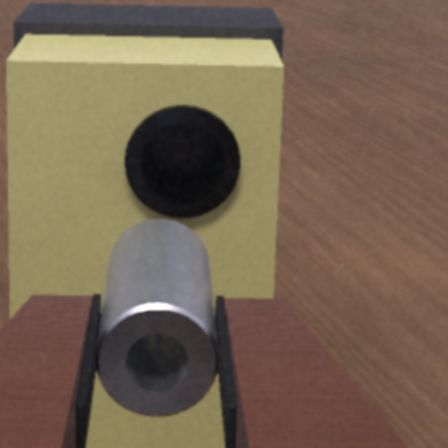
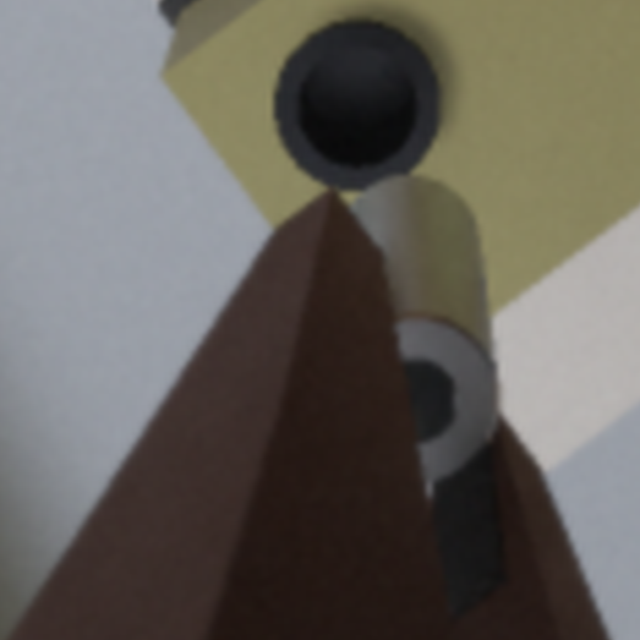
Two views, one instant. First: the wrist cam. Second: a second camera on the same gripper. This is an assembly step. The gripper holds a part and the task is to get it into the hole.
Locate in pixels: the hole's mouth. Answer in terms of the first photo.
(182, 163)
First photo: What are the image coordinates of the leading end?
(159, 266)
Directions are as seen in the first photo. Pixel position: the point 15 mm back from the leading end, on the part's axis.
(158, 319)
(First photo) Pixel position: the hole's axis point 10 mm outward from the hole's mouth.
(183, 184)
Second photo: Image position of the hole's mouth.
(357, 107)
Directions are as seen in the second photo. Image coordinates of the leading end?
(409, 246)
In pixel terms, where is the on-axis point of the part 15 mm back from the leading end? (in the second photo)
(412, 332)
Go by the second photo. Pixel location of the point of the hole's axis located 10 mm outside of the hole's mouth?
(357, 145)
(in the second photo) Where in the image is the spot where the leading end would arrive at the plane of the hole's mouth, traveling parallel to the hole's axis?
(402, 111)
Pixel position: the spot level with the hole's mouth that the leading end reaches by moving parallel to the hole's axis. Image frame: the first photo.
(161, 185)
